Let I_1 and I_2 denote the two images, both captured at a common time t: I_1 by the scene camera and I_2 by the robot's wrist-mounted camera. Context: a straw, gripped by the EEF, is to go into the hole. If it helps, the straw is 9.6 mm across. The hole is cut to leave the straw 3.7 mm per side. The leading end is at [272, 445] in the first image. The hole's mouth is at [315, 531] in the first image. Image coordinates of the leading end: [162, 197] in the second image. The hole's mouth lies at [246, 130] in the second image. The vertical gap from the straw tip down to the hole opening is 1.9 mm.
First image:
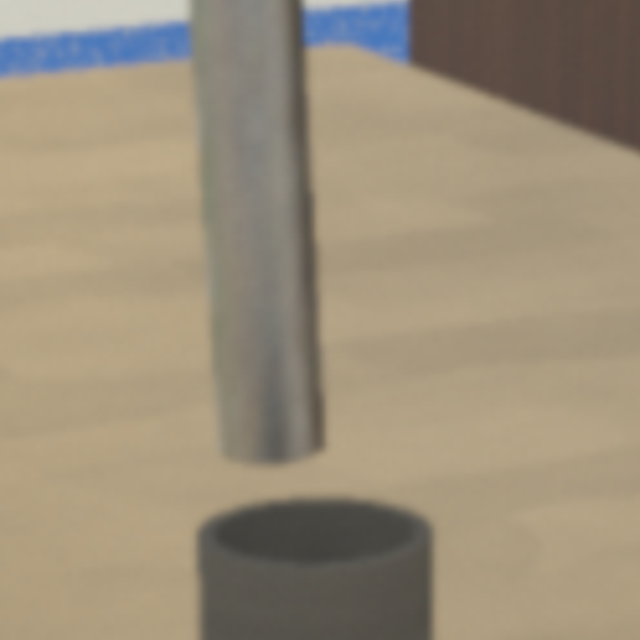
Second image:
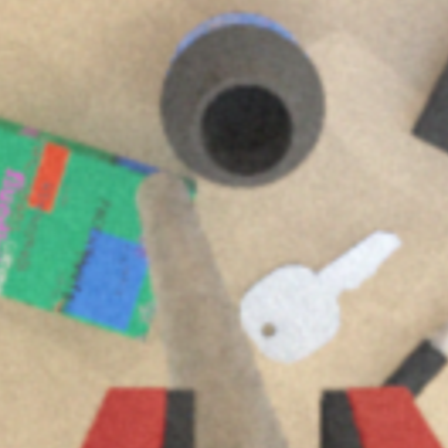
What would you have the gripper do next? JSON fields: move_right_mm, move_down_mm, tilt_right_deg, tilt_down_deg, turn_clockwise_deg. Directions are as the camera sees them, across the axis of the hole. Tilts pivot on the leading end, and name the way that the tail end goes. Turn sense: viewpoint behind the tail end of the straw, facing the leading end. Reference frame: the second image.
{"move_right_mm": 15.2, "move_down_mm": -12.1, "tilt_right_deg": -5, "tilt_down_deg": 0, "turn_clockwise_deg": 0}
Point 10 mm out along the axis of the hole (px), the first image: [313, 412]
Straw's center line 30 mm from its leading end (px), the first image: [251, 101]
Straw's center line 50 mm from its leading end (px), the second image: [180, 260]
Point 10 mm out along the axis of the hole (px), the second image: [247, 138]
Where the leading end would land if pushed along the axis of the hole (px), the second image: [163, 195]
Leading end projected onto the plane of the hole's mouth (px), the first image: [272, 466]
